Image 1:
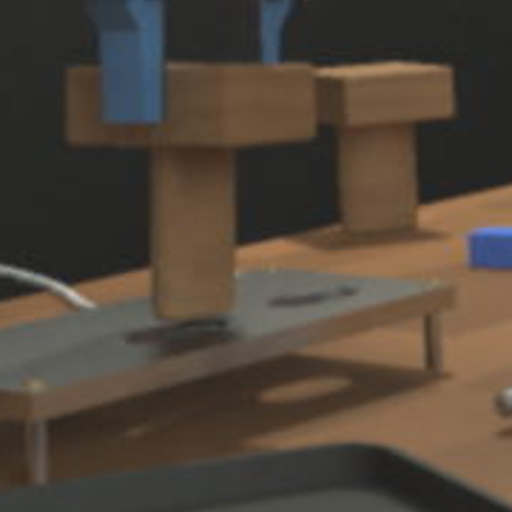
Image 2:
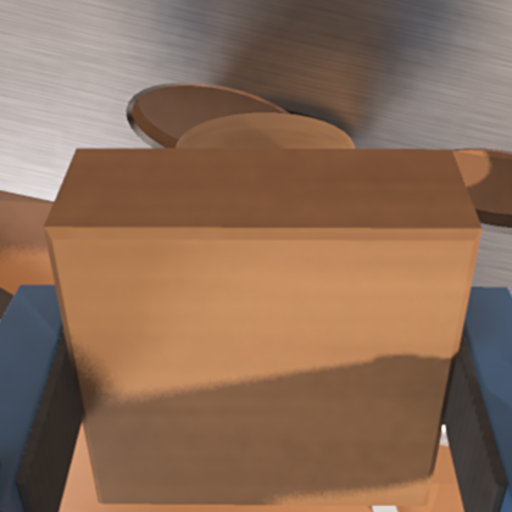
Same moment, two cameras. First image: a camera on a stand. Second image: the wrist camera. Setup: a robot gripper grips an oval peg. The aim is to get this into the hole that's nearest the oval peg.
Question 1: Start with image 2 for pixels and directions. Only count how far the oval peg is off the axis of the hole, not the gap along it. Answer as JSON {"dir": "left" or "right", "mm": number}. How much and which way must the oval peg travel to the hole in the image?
{"dir": "left", "mm": 9.7}
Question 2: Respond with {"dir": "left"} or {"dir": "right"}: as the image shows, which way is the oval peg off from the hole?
{"dir": "right"}
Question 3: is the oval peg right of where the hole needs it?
yes
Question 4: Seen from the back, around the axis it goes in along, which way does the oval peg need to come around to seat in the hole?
Clockwise
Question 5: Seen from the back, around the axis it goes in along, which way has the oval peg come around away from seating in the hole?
Counterclockwise
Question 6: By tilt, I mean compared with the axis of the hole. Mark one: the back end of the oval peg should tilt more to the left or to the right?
left
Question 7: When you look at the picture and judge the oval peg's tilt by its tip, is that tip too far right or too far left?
The tip is too far left.
